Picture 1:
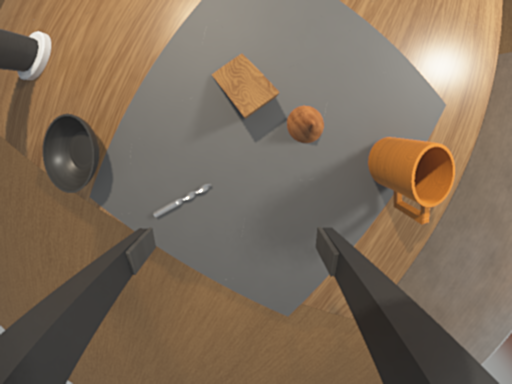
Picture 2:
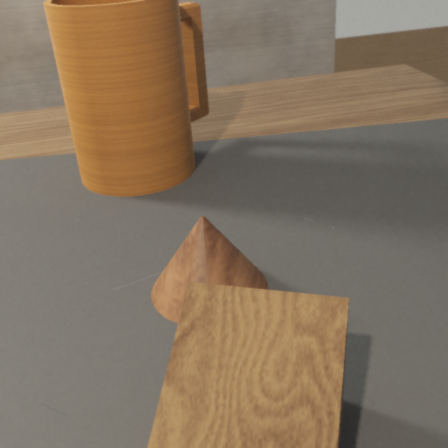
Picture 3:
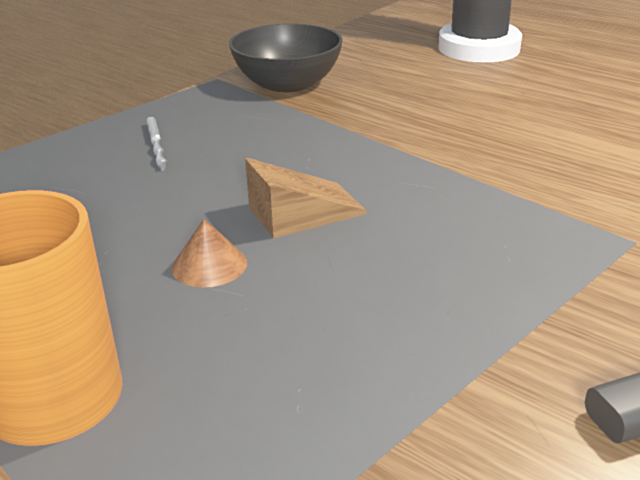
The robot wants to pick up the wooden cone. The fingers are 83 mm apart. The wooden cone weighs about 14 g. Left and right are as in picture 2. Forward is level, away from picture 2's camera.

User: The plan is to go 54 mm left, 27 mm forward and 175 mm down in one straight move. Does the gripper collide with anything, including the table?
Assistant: No
